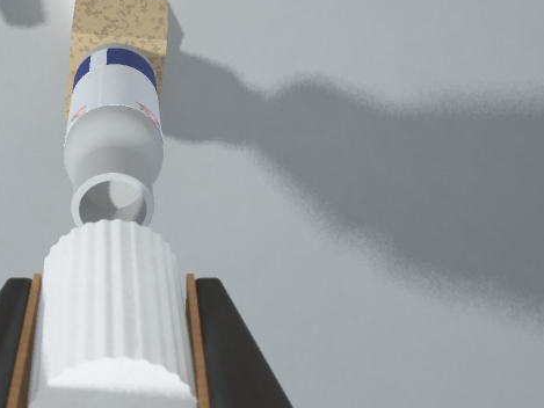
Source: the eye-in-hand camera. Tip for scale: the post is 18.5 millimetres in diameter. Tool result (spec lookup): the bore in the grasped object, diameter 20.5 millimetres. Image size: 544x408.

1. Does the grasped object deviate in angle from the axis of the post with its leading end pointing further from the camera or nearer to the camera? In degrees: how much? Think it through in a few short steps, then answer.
Leading end at (110, 275)
20 mm back along its center line: (112, 373)
If it were straight, that would be at (108, 370)
The difference has a component of 2.7 px further from the camera
At about 5.07 px/mm, that's 2.7 / 5.07 = 0.5 mm
Its tail end leans asin(0.5 / 20) = 1° that way, so its leading end points nearer to the camera
So: nearer, 1°
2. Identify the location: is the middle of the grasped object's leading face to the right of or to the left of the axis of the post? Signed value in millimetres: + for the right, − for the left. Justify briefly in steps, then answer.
Leading end at (110, 275), post at (112, 209)
Gap along the axis ≈ 26.4 mm
Pushed straight on, it lands at (112, 188)
Its miss has a component of 0.9 px to the left
Scale that way ≈ 4.52 px/mm
Offset = 0.9 / 4.52 = 0.2 mm
So: -0.2
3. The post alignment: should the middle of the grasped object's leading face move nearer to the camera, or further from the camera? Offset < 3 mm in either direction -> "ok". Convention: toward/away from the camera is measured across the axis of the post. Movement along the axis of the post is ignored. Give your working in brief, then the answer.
Leading end at (110, 275), post at (112, 209)
Gap along the axis ≈ 26.4 mm
Pushed straight on, it lands at (112, 188)
Its miss has a component of 21.6 px nearer to the camera
Scale that way ≈ 3.87 px/mm
Offset = 21.6 / 3.87 = 5.6 mm
So: further
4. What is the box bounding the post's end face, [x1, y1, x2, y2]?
[71, 173, 154, 244]
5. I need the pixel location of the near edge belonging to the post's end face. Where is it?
(113, 173)
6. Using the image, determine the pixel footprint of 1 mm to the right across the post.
4.5
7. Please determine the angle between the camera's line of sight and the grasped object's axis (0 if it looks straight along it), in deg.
43°
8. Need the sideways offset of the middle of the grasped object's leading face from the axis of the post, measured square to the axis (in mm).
5.6 mm
